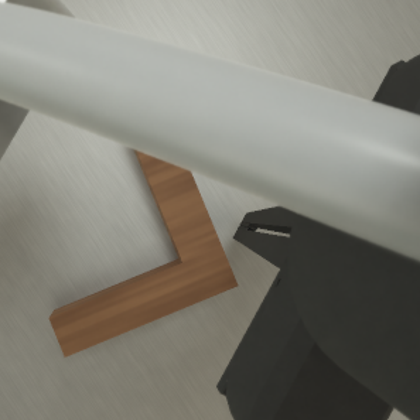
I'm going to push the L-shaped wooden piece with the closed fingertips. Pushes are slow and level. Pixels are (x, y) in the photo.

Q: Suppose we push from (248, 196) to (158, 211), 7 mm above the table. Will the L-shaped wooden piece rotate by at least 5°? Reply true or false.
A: true
